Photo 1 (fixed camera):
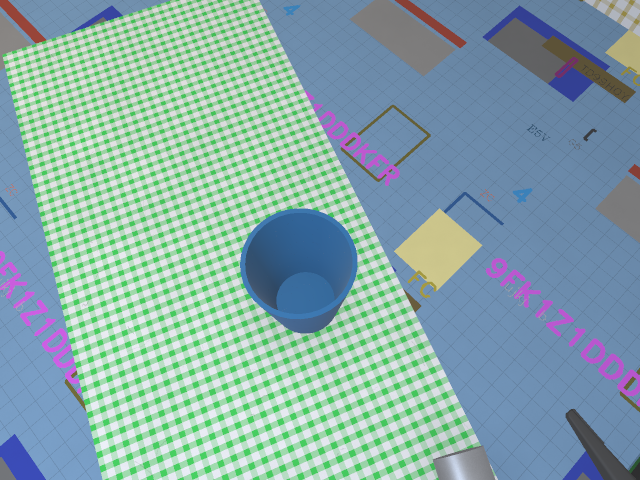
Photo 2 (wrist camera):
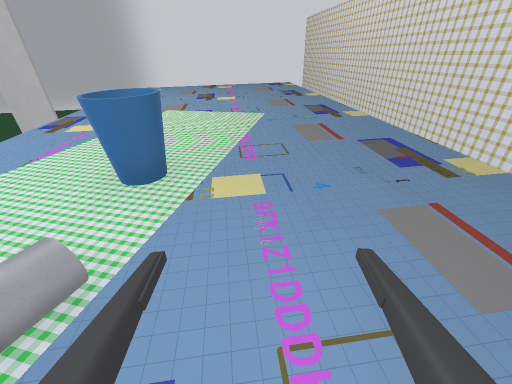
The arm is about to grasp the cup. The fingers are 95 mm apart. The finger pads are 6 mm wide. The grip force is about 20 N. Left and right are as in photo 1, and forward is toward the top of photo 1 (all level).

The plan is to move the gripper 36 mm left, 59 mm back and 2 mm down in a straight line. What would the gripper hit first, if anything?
Nothing
